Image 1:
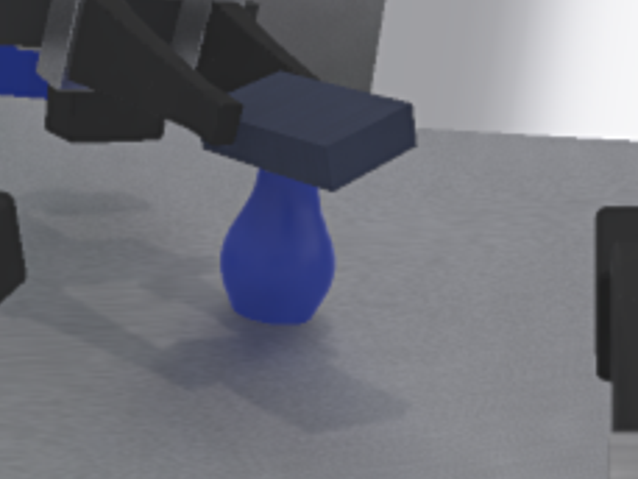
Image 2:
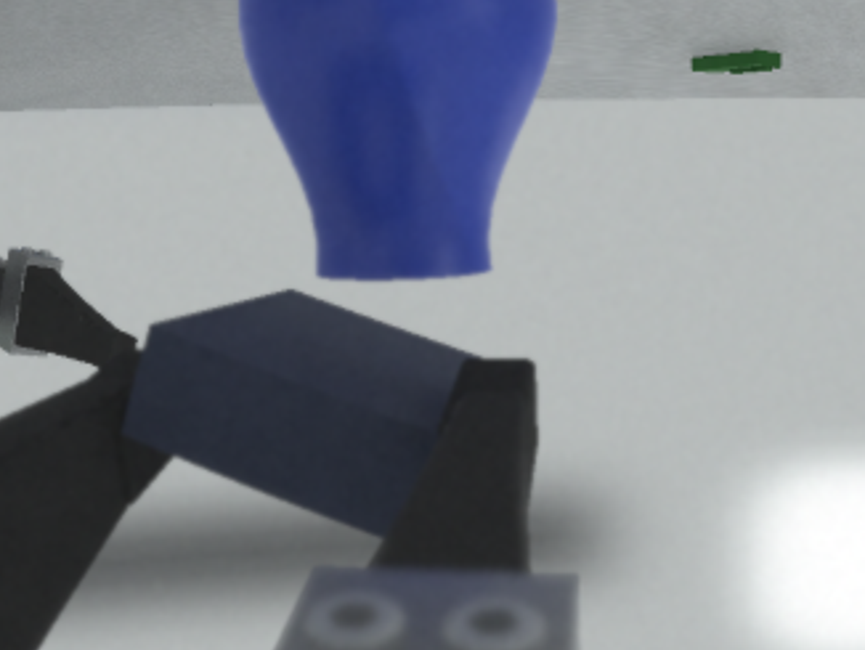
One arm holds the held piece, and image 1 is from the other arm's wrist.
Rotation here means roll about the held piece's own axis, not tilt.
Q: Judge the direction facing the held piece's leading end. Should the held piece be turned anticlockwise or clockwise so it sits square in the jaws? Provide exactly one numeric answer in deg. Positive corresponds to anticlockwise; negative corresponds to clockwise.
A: -19
